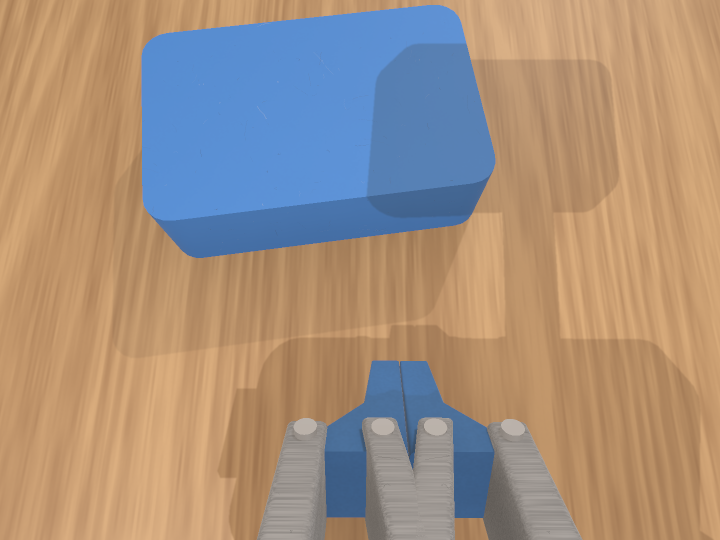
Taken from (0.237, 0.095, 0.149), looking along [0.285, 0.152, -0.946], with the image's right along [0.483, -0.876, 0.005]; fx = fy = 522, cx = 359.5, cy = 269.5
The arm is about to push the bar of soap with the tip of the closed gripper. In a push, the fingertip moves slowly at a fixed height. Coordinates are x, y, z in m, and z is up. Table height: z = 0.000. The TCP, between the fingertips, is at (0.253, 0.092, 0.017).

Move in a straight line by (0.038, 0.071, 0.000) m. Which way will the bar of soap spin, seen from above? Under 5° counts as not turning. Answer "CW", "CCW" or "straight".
CW
